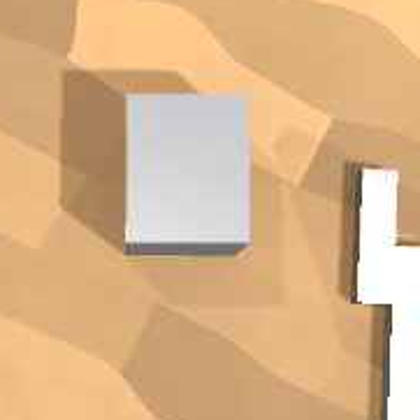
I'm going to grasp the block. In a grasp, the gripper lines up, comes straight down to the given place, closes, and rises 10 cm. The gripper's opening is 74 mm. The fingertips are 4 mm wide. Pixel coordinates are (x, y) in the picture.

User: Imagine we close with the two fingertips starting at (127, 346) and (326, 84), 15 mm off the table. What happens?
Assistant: It slips out as the fingers close.
